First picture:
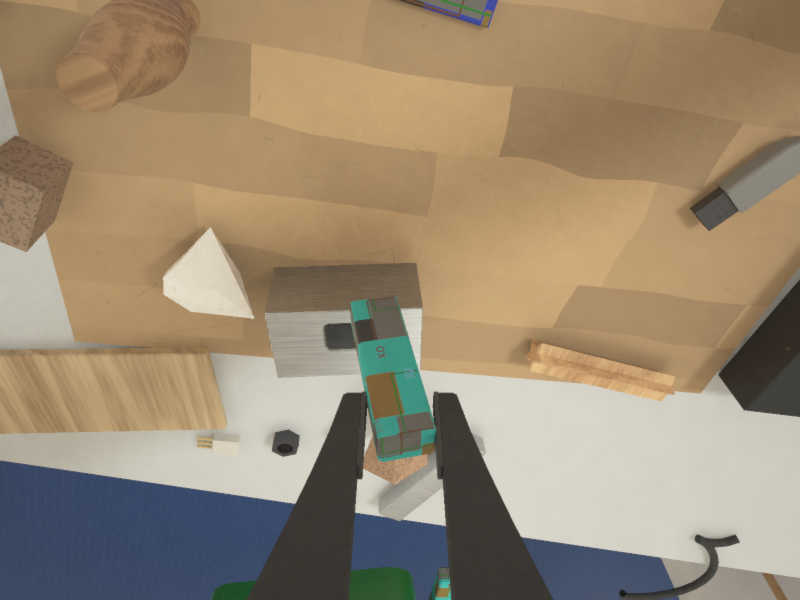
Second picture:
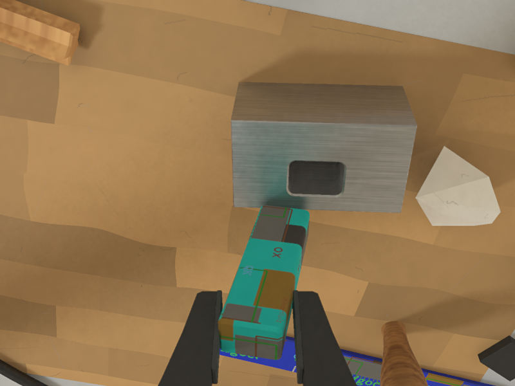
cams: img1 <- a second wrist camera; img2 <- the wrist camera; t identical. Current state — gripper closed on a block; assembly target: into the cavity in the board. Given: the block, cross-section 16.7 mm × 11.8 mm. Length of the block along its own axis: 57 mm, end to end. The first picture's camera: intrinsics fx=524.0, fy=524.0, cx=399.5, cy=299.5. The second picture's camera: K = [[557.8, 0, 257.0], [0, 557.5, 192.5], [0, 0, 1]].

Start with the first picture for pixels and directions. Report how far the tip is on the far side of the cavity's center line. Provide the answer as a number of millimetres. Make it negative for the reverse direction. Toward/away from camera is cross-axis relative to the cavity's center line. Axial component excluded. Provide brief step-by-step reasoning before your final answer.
The first picture: tip at (373, 309), cavity at (348, 337)
The second picture: tip at (284, 220), cavity at (316, 179)
Let g be the gap along the axis, d the offset away from the first picture's camera, and s the offset to the right in the first picture
s ≈ 8.9 mm
In the first picture it looks -10.0 mm out along the axis: 0.68 g + 0.74 d - 0.02 s = -10.0
In the second picture it looks 13.5 mm out along the axis: 0.56 g - 0.82 d - 0.12 s = 13.5
Solving: g = 2.8 mm, d = -15.9 mm
=> -15.9
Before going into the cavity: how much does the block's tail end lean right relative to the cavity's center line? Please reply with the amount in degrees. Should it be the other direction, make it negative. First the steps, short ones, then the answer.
Tip at (373, 309)
50 mm back along its center line: (402, 428)
If it were straight, that would be at (377, 423)
The difference has a component of 26.2 px right
At about 3.56 px/mm, that's 26.2 / 3.56 = 7.4 mm
Its tail end leans asin(7.4 / 50) = 9° that way, so its tip points left
=> +9
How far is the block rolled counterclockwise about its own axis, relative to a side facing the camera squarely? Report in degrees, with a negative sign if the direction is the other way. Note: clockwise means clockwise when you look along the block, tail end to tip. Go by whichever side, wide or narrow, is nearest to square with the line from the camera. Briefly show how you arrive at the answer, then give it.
Across its tip, its midline runs from (352, 311) to (394, 306)
Square to the camera, that would run from (353, 314) to (393, 304)
So it's rolled about 9° clockwise
=> -9
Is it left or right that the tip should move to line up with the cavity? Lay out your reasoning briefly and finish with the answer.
Tip at (373, 309), cavity at (348, 337)
Gap along the axis ≈ 2.8 mm
Pushed straight in, it lands at (373, 304)
Its miss has a component of 24.5 px right
Scale that way ≈ 2.75 px/mm
Offset = 24.5 / 2.75 = 8.9 mm
=> Left
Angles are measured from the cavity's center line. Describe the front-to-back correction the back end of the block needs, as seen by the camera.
Leaning toward the camera
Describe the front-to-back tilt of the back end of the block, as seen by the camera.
Leaning away from the camera
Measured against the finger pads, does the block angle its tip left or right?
Left
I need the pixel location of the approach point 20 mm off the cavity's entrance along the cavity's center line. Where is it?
(347, 376)
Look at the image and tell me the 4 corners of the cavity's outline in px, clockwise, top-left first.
(323, 324), (372, 323), (373, 348), (326, 350)
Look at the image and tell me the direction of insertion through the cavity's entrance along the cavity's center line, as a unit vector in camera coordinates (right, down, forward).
[-0.06, -0.62, 0.78]
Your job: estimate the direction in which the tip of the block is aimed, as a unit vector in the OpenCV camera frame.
[-0.20, -0.66, 0.72]
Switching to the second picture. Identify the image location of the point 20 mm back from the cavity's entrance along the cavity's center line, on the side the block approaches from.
(317, 216)
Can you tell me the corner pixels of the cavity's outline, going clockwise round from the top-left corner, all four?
(289, 161), (345, 163), (341, 196), (287, 194)
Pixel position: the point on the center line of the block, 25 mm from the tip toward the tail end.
(271, 265)
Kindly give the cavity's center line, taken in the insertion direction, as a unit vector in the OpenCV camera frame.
[0.06, -0.58, 0.82]
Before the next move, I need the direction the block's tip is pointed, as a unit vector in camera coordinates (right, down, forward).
[0.20, -0.51, 0.84]
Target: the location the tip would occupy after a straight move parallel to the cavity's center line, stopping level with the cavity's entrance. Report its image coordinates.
(285, 215)
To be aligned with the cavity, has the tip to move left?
No
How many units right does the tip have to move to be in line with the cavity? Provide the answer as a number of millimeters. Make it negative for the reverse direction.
+10.4
